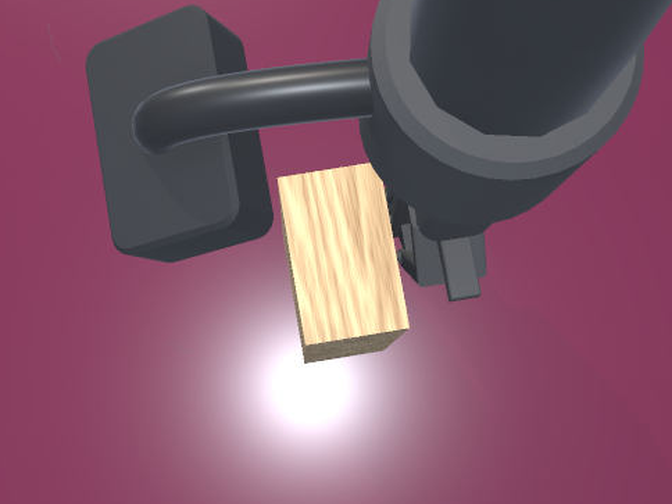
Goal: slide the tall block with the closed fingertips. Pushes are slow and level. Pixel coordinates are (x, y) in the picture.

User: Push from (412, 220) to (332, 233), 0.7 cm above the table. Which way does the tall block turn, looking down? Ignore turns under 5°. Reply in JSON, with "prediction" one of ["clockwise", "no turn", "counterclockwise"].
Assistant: {"prediction": "counterclockwise"}
